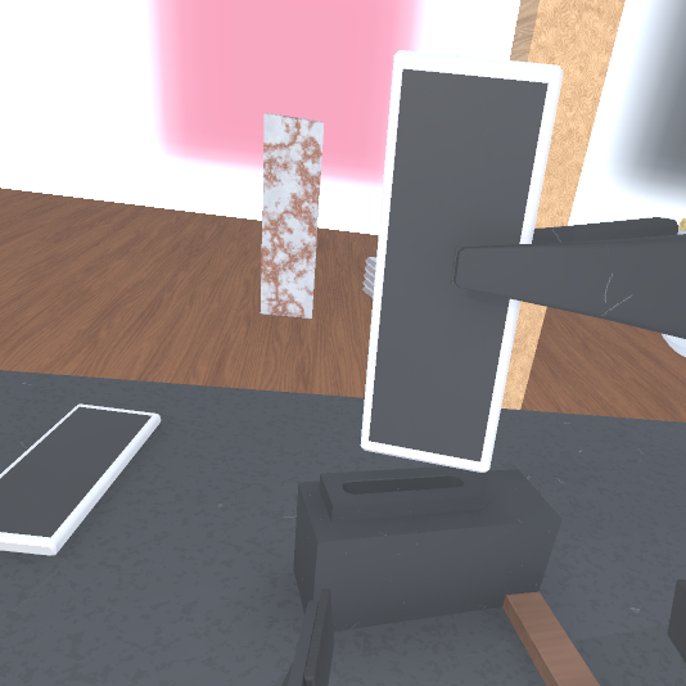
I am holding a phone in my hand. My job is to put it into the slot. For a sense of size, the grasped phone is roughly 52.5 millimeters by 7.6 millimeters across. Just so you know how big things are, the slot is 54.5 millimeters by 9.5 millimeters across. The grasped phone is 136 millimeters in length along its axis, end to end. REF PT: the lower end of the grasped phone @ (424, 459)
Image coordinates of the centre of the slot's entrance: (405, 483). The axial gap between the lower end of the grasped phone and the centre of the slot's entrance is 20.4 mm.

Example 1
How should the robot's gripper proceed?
Tilt the phone's rear end 2 deg right and 5 deg closer to the camera, pivoting on its bottom. Turn it 31 deg counterclockwise, as seen from its rear end. Move the phone 6.1 mm left and 11.7 mm farther from the camera. Then slide it straight in.
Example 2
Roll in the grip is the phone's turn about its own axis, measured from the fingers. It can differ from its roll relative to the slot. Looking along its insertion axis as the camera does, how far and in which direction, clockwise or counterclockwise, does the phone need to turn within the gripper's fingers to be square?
It needs to turn 31° counterclockwise in the fingers.
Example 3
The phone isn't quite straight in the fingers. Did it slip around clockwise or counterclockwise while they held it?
It slipped around clockwise, 31 degrees.
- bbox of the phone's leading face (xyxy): [365, 446, 485, 471]
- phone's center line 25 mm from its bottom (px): (432, 400)
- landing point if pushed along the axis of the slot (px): (416, 501)
